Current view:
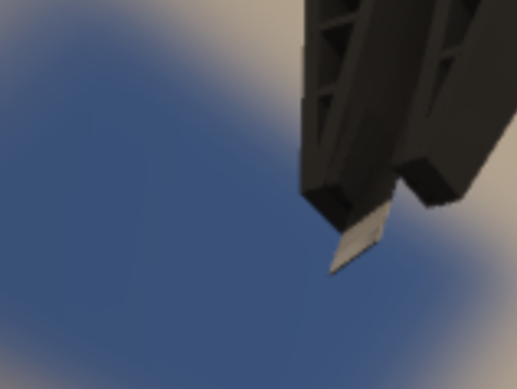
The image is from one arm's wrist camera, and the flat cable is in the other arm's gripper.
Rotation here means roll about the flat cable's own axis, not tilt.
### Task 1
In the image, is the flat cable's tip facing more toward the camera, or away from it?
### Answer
toward

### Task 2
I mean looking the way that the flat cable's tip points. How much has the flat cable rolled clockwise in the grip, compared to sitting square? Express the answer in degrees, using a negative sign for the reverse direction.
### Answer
18
